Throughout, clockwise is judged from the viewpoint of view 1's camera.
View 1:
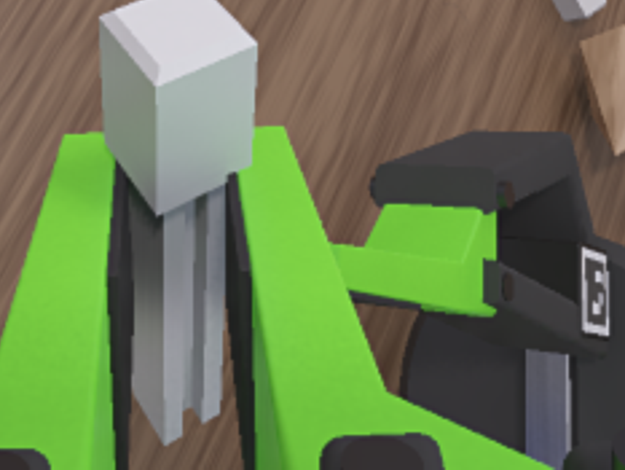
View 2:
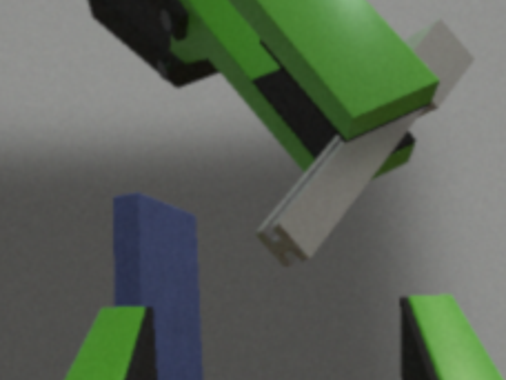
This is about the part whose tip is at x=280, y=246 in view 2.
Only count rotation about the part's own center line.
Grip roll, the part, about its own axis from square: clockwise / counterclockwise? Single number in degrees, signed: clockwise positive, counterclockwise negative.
-29
